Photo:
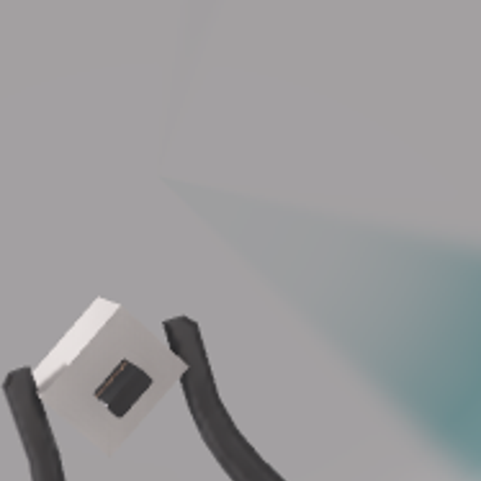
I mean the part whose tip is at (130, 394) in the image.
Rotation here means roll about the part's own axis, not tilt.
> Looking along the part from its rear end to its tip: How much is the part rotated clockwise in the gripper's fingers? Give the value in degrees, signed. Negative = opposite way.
+31

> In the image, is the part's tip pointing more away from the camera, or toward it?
Toward
